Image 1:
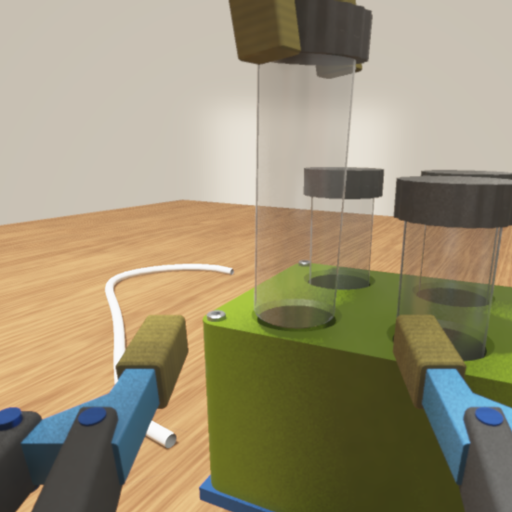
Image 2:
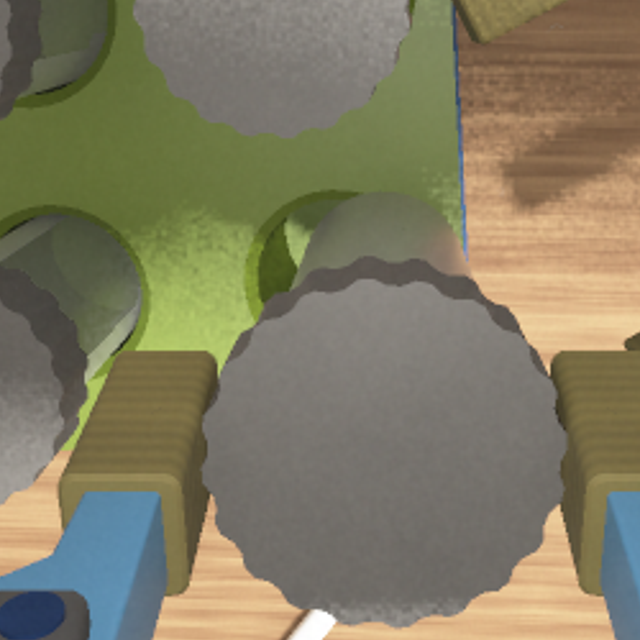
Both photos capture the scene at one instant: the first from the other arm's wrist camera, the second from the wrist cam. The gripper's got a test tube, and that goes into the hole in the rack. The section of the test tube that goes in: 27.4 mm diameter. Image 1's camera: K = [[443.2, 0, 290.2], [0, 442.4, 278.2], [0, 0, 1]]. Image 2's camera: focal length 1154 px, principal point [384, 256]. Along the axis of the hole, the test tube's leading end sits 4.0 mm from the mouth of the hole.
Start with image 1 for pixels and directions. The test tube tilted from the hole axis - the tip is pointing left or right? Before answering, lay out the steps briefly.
Tip at [294, 312]
50 mm back along its center line: [301, 161]
If it were straight, that would be at [296, 160]
The difference has a component of 5.2 px right
At about 3.28 px/mm, that's 5.2 / 3.28 = 1.6 mm
Its back end leans asin(1.6 / 50) = 2° that way, so its tip points left
Final answer: Left

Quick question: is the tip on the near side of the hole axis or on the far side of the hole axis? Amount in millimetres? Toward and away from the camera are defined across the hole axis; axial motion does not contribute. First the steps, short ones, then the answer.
Image 1: tip at [294, 312], hole at [296, 313]
Image 2: tip at [384, 271], hole at [337, 282]
Let g be the gap along the axis, d the offset away from image 1's camera, and s the offset to the right in image 1
s ≈ -0.8 mm
In image 1 it looks 0.6 mm out along the axis: 0.93 g + 0.36 d = 0.6
In image 2 it looks 6.8 mm across the axis (right is positive): -0.7 d - 0.71 s = 6.8
Solving: g = 4.1 mm, d = -8.9 mm
Final answer: Near side, 8.9 mm

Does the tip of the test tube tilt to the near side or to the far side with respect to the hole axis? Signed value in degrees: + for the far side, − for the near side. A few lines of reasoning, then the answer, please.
If it were straight, the test tube would be seen about 69° from end-on
It's seen about 65° from end-on
Its back end leans 69 - 65 = 4° to the near side, so its tip points to the far side
Final answer: +4

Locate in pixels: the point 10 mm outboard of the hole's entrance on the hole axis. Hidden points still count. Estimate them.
[297, 287]

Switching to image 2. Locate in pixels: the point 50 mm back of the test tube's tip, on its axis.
[384, 348]

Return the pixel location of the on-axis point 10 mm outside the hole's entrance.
[332, 298]

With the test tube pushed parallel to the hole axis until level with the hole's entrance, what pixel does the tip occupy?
[385, 265]

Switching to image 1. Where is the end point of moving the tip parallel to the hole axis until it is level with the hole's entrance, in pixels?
[294, 322]
